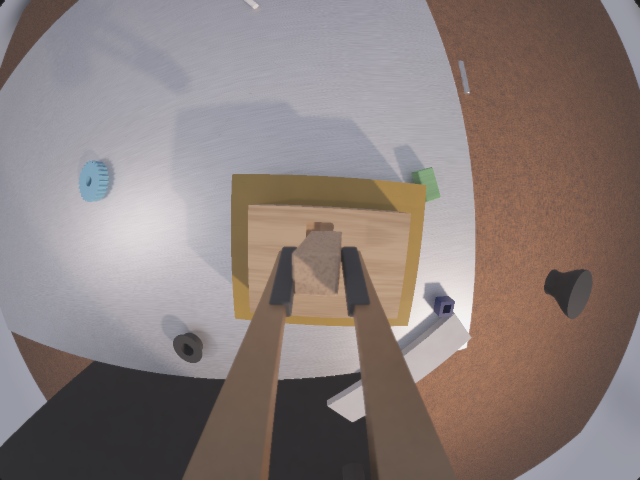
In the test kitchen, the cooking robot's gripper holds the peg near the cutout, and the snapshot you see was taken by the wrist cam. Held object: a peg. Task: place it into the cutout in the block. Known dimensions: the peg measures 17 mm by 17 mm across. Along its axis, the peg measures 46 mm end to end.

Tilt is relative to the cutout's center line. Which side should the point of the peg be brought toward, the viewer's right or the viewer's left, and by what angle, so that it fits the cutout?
The viewer's left, 7°
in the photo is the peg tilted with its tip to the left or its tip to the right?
right
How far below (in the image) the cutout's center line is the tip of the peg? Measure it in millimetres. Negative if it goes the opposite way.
0.4
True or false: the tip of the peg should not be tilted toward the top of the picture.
True
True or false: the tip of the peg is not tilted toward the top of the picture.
False
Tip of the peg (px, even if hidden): (326, 246)
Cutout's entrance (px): (319, 236)
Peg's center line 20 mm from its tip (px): (322, 256)
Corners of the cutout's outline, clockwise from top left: (306, 221), (334, 222), (332, 250), (304, 248)
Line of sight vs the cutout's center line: 9°
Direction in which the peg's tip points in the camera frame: [0.12, -0.22, 0.97]
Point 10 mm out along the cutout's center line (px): (319, 238)
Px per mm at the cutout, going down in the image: 1.5
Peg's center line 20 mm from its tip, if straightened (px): (327, 254)
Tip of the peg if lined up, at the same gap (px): (319, 245)
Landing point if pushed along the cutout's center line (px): (325, 236)
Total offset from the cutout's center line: 4.1 mm
